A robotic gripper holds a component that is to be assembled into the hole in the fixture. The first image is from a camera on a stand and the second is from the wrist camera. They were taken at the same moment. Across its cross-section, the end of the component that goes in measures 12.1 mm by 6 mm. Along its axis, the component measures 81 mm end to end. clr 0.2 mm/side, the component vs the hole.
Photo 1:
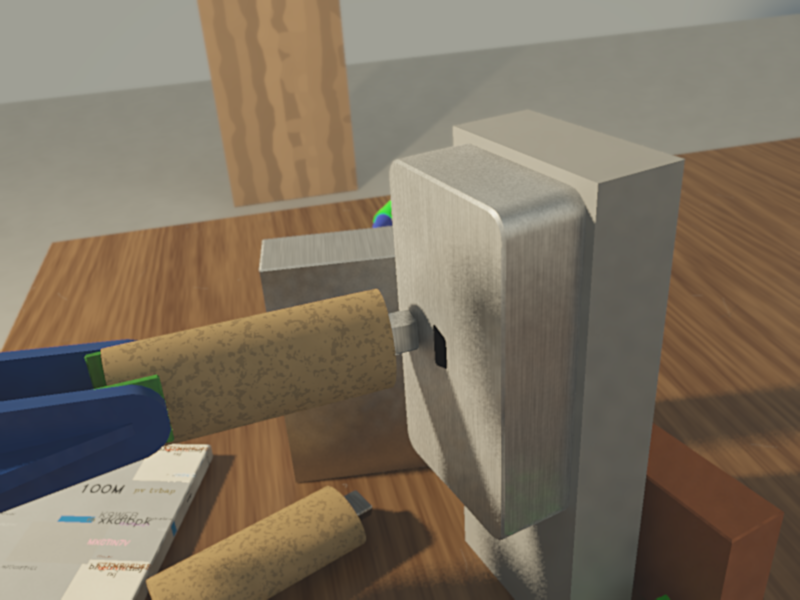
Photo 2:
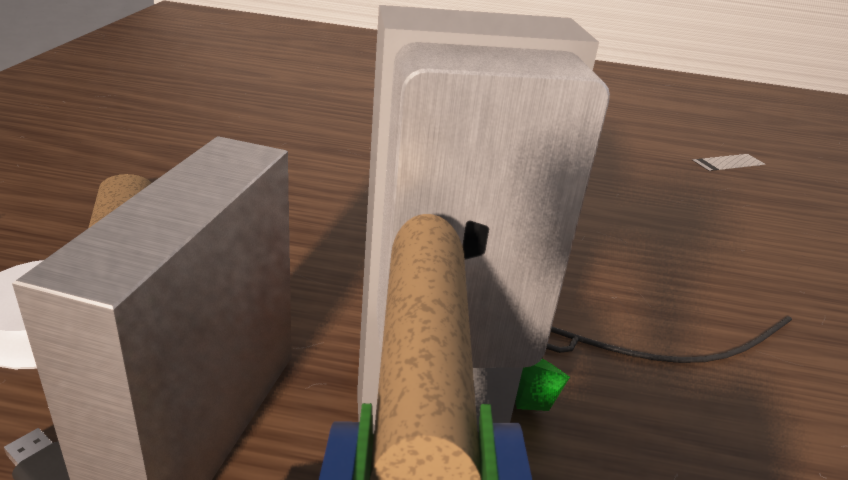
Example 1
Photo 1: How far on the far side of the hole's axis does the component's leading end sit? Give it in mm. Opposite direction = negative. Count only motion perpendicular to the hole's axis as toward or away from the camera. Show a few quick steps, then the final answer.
Photo 1: tip at (414, 331), hole at (440, 349)
Photo 2: tip at (427, 244), hole at (475, 240)
Let g be the gap along the axis, d the offset away from photo 1's camera, and s the offset downward in photo 1
s ≈ -6.9 mm
In photo 1 it looks 5.3 mm out along the axis: 0.91 g + 0.42 d + 0.01 s = 5.3
In photo 2 it looks -12.6 mm across the axis (right is positive): -0.98 d + 0.2 s = -12.6
Solving: g = 0.6 mm, d = 11.4 mm
Answer: +11.4
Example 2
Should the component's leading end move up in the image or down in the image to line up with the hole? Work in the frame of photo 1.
Down
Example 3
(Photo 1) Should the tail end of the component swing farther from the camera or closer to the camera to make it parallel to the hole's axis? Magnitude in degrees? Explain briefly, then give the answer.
If it were straight, the component would be seen about 67° from end-on
It's seen about 73° from end-on
Its tail end leans 73 - 67 = 6° farther from the camera, so its tip points closer to the camera
Answer: Closer, 6°
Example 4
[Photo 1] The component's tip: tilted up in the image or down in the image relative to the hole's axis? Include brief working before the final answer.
Tip at (414, 331)
50 mm back along its center line: (237, 373)
If it were straight, that would be at (243, 388)
The difference has a component of 16.4 px up in the image
At about 3.86 px/mm, that's 16.4 / 3.86 = 4.2 mm
Its tail end leans asin(4.2 / 50) = 5° that way, so its tip points down in the image
Answer: Down
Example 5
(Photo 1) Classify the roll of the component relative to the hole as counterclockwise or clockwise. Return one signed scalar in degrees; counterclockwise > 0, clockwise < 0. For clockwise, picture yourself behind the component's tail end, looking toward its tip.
+7
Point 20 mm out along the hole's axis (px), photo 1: (373, 372)
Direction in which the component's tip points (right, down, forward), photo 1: [0.94, -0.21, 0.28]
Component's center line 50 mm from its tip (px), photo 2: (426, 370)
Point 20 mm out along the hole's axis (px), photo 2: (489, 283)
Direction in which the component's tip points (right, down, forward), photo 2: [0.01, -0.52, 0.85]
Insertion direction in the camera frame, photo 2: [-0.12, -0.54, 0.83]
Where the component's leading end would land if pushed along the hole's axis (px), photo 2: (427, 242)
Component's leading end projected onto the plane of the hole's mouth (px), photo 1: (416, 331)
